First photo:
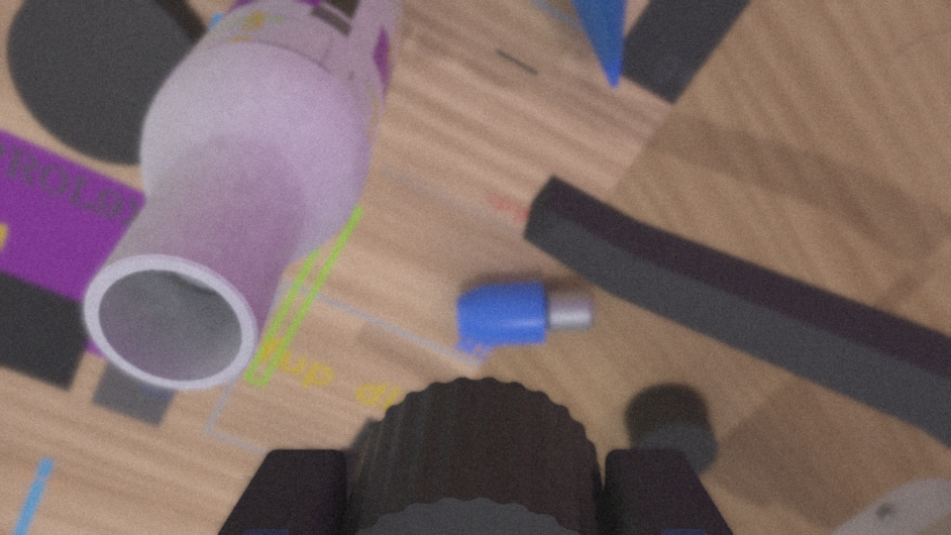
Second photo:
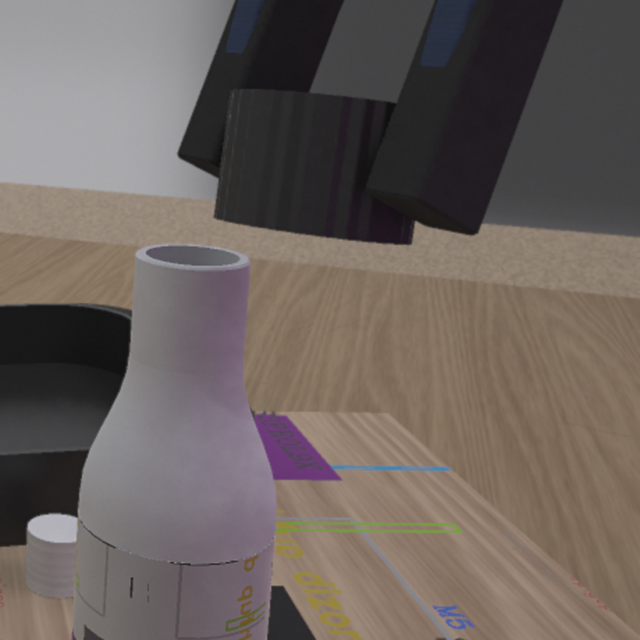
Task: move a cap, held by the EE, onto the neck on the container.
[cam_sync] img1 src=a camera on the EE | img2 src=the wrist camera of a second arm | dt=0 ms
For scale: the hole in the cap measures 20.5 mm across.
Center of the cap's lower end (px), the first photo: x=479, y=477
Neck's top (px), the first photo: x=170, y=327
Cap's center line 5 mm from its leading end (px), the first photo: x=477, y=510
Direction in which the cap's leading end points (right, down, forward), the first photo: [0.04, -0.44, 0.90]
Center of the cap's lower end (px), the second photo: x=310, y=230
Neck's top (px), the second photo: x=192, y=255
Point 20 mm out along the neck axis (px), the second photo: x=200, y=137
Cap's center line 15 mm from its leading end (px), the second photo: x=325, y=120
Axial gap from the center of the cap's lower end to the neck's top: 12 mm
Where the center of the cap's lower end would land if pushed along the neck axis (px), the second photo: x=303, y=312
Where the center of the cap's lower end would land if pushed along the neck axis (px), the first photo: x=479, y=403

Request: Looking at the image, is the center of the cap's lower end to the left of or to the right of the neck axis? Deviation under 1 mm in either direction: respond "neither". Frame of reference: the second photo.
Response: Right

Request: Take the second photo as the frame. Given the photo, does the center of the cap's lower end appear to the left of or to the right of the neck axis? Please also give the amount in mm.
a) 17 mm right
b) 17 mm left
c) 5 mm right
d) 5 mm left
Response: a

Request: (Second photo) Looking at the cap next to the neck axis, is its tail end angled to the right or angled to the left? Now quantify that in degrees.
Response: Right, 3 deg

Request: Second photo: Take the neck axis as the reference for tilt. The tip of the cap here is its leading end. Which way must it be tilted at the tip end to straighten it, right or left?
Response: right

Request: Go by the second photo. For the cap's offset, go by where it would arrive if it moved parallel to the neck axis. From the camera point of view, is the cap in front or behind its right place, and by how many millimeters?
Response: In front, 32 mm

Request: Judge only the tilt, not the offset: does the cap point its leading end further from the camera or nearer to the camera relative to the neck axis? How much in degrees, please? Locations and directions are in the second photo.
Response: Nearer, 7 deg

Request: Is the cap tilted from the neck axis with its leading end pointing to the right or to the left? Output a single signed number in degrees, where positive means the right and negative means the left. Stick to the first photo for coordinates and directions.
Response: 4

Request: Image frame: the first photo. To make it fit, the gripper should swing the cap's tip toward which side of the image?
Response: Left
